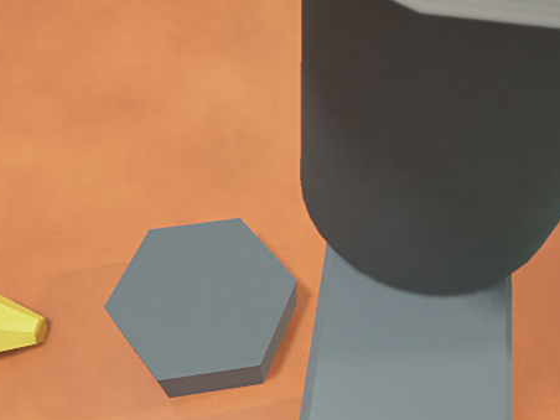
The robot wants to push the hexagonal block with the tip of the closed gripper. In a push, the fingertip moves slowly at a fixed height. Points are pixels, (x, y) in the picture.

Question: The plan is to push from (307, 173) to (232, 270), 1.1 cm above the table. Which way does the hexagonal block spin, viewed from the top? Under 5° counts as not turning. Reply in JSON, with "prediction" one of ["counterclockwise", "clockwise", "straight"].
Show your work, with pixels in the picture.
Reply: In the picture, it goes mostly down.
The center of mass is at (205, 305).
The push's line passes through the center of mass.
Pushing down, through the center of mass, slides it with almost no turn.
Answer: {"prediction": "straight"}
